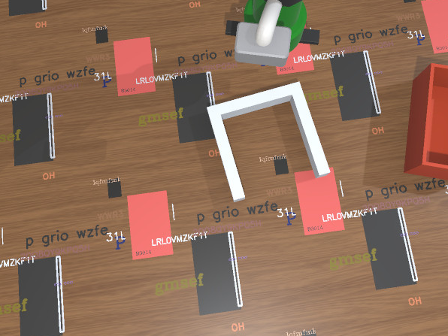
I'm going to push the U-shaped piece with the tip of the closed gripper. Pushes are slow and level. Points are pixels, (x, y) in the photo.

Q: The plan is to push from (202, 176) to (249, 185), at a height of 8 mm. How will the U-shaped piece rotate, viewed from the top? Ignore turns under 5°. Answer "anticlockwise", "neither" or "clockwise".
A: anticlockwise
